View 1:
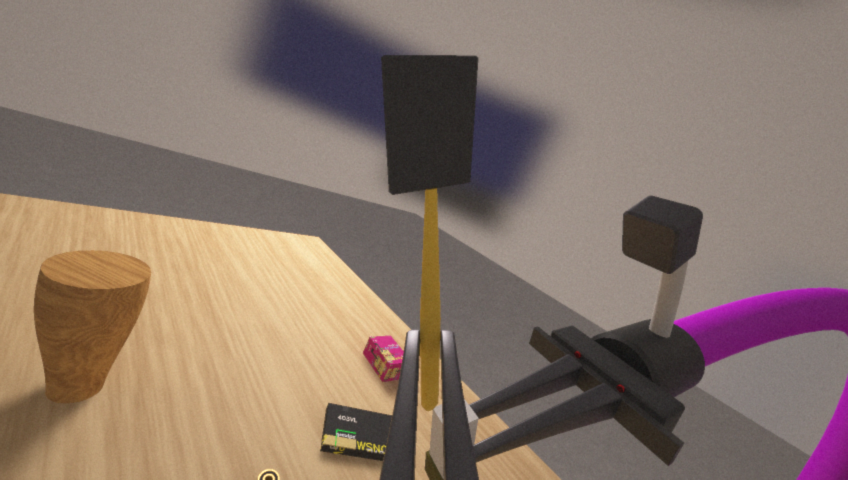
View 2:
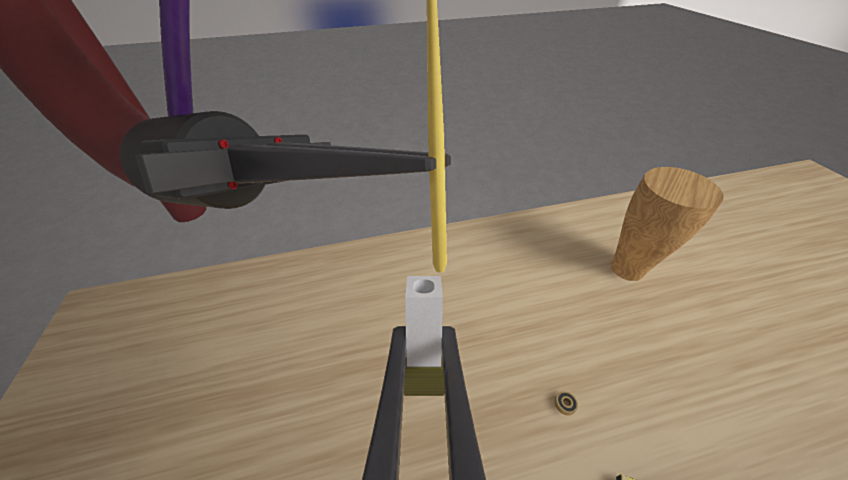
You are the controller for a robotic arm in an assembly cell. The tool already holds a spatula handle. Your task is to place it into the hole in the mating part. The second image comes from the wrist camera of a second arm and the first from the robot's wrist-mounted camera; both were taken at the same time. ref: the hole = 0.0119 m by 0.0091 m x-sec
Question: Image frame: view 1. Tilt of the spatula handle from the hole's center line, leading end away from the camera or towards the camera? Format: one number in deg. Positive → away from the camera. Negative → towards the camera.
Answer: 5
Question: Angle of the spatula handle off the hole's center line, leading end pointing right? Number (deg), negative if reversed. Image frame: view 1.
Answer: 2
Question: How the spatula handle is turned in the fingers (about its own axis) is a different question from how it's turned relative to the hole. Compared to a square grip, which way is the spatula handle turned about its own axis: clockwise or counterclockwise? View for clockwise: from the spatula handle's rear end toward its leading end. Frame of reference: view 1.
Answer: counterclockwise
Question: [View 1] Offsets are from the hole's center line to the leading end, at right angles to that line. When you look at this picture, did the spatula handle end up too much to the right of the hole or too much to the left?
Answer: left
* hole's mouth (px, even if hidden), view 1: (455, 413)
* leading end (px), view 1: (429, 407)
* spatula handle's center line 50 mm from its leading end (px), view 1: (430, 334)
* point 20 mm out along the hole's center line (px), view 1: (458, 384)
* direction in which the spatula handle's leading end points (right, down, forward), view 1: [0.00, 0.88, 0.47]
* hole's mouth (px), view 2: (424, 286)
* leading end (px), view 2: (440, 270)
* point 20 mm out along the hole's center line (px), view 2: (424, 243)
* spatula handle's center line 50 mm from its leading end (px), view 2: (436, 158)
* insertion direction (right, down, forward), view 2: [0.00, 0.92, 0.38]
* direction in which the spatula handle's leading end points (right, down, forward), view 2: [0.04, 0.95, 0.31]
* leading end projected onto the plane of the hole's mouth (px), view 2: (439, 273)
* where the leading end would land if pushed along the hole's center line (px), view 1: (429, 409)
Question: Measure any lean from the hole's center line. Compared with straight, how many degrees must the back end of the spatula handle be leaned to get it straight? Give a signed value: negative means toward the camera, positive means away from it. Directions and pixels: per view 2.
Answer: -4°
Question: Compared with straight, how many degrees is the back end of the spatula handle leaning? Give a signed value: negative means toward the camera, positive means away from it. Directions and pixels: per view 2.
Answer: +4°
